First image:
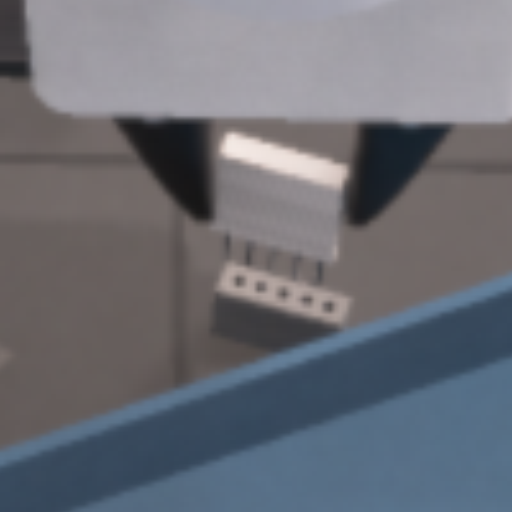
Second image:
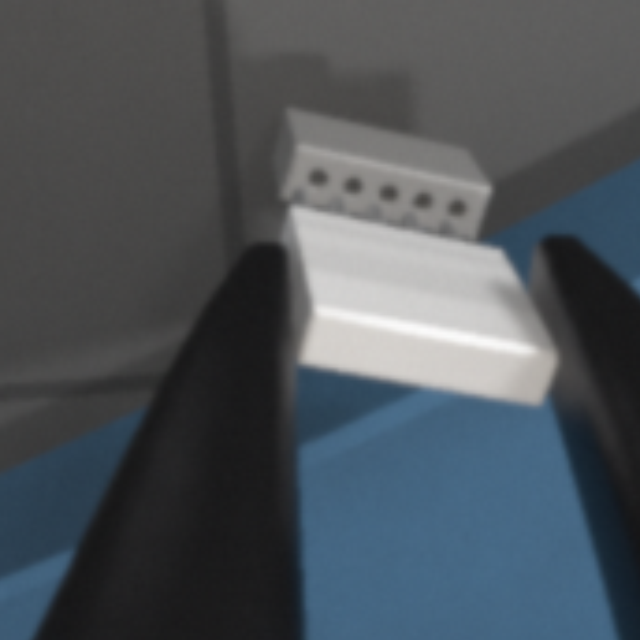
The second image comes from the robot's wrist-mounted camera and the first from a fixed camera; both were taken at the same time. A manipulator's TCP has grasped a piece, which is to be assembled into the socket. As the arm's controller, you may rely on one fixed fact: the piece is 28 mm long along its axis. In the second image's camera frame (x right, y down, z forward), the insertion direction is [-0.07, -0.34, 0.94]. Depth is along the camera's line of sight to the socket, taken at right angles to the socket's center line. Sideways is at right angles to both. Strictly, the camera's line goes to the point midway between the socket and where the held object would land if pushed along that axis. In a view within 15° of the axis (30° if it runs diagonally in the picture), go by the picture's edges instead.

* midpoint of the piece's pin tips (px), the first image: (271,270)
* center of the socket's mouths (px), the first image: (283,293)
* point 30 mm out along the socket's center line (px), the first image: (298,175)
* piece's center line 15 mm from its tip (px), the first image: (278,211)
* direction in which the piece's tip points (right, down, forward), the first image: [0.00, 0.58, 0.82]
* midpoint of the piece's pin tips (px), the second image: (373,210)
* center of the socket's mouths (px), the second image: (388,195)
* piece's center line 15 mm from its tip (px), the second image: (402,282)
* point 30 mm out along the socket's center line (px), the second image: (455,347)
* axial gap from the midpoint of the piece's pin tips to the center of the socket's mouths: 5 mm
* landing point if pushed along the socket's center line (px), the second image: (365,190)
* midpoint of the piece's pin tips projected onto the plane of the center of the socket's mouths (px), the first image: (269,289)
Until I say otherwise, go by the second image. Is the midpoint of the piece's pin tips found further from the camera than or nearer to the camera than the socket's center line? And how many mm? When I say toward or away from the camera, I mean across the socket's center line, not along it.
1 mm nearer
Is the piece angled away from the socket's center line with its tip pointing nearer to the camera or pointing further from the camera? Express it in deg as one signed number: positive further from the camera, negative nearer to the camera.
0
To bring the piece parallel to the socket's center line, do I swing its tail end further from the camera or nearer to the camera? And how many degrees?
0°
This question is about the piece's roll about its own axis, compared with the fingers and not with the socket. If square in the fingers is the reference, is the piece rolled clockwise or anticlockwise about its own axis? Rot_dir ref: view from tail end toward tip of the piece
clockwise
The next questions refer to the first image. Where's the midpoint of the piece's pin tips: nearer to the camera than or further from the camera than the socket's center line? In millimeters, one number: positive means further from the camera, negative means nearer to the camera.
0
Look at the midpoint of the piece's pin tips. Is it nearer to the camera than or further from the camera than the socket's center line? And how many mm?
0 mm
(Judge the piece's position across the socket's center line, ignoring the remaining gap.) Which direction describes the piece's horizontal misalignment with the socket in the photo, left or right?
Left
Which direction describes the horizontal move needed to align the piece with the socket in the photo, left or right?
Right
